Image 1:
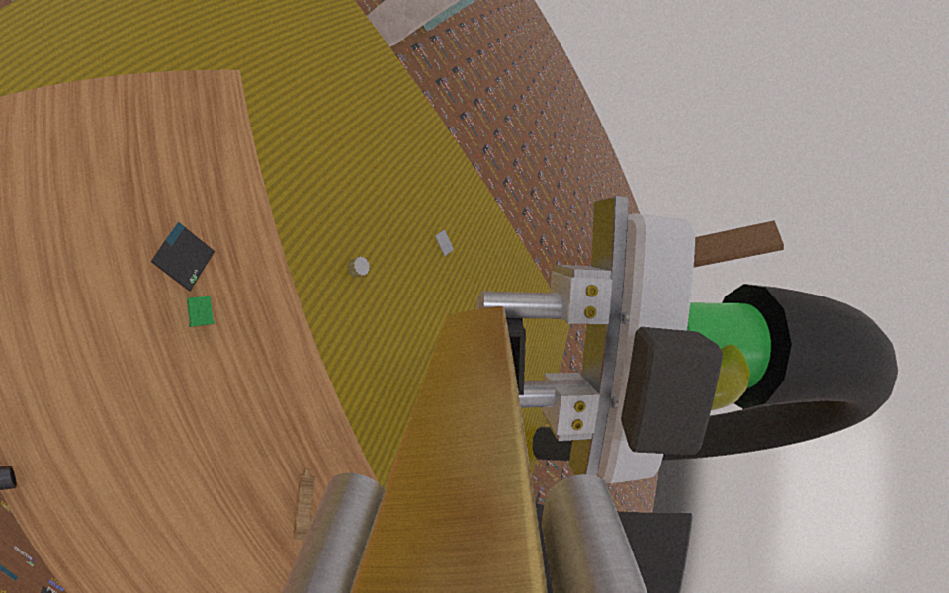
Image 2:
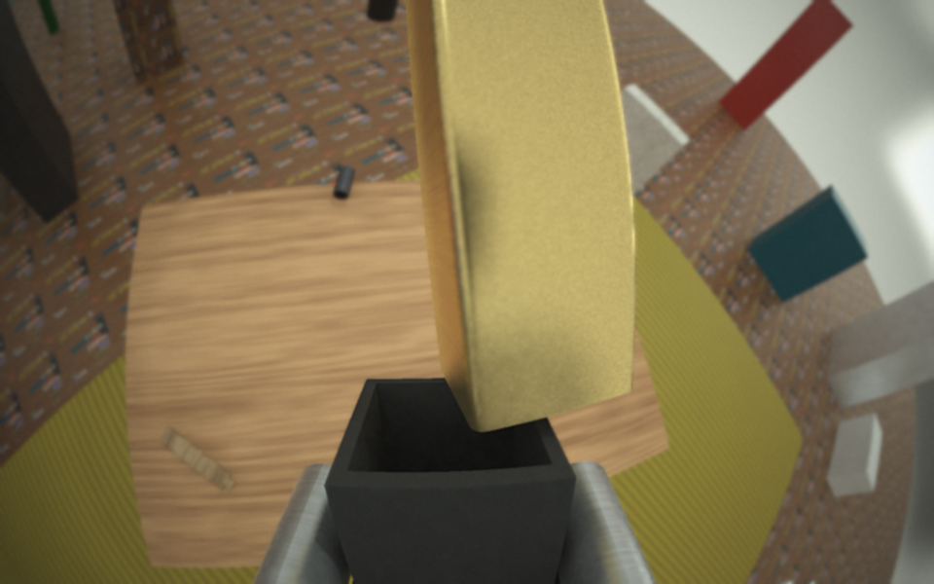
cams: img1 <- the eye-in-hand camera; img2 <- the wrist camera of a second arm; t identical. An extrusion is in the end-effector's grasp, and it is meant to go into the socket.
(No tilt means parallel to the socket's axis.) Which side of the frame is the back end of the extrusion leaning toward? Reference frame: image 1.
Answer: Left

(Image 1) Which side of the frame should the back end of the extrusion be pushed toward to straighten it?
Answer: Right

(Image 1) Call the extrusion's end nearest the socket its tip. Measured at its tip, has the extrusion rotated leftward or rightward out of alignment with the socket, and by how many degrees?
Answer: Rightward, 2°

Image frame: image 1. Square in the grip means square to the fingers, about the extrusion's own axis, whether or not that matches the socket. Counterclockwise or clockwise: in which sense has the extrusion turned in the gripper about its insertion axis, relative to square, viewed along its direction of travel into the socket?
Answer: Counterclockwise

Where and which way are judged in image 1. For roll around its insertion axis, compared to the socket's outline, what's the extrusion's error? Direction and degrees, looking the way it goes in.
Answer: Counterclockwise 10°

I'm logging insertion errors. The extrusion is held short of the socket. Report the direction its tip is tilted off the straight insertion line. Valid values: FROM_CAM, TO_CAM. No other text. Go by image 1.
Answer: TO_CAM

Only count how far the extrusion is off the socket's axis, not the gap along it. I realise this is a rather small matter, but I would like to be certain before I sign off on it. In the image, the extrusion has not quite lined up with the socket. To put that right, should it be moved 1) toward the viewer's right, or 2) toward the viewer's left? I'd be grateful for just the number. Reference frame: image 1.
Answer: 1

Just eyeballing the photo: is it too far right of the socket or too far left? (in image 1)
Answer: It's too far left.

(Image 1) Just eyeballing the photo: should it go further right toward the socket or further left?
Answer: It should go further right.

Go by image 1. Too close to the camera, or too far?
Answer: Too close.

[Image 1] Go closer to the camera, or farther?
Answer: Farther.
